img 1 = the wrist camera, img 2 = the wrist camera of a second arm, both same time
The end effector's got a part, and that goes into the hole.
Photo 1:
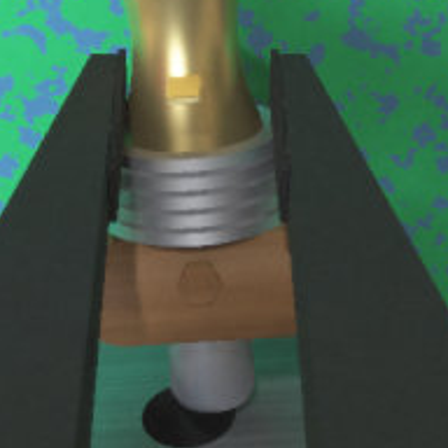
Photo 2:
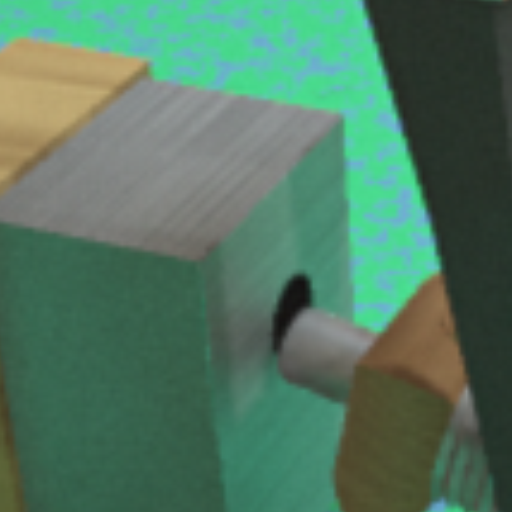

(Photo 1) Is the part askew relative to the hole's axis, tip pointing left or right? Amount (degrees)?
left, 2°
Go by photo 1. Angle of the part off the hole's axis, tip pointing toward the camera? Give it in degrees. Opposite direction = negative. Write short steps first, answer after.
If it were straight, the part would be seen about 49° from end-on
It's seen about 62° from end-on
Its back end leans 62 - 49 = 13° away from the camera, so its tip points toward the camera
Answer: 13
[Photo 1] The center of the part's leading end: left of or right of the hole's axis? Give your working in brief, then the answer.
Tip at (213, 394), hole at (188, 414)
Gap along the axis ≈ 1.7 mm
Pushed straight in, it lands at (215, 405)
Its miss has a component of 27.4 px right
Scale that way ≈ 8.56 px/mm
Offset = 27.4 / 8.56 = 3.2 mm
Answer: right
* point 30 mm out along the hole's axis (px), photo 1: (161, 200)
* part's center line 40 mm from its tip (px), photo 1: (186, 63)
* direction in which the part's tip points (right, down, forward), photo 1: [0.08, 0.96, 0.27]
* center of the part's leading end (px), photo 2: (294, 341)
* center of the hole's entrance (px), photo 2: (292, 316)
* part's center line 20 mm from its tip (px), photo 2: (446, 404)
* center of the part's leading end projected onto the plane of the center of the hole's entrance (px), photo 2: (281, 338)
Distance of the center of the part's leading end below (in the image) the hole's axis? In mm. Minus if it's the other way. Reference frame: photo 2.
2.9
